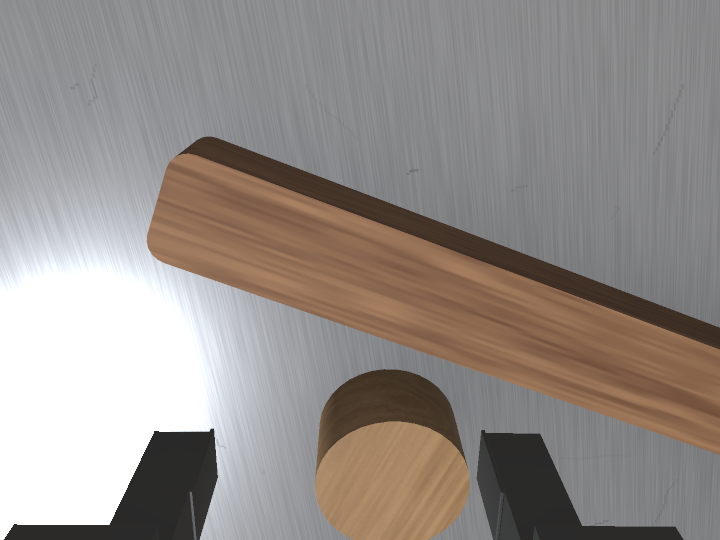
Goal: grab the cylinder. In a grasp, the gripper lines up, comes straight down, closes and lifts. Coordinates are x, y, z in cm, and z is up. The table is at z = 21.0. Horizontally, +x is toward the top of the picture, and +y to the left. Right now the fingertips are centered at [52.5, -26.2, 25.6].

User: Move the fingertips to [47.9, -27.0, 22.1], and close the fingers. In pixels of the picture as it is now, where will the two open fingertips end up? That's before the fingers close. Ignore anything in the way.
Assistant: [286, 512] and [473, 512]

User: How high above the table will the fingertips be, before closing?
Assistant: 1.1 cm

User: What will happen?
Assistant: A finger catches its edge, and pushes it aside.
